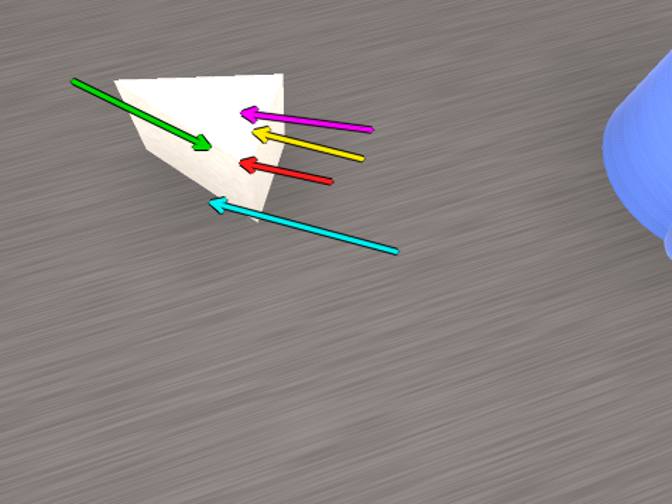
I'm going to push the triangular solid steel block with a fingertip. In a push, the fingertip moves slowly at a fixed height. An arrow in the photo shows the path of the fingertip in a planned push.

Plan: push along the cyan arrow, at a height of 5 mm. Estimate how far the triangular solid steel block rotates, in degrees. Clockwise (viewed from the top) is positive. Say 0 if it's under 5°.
41
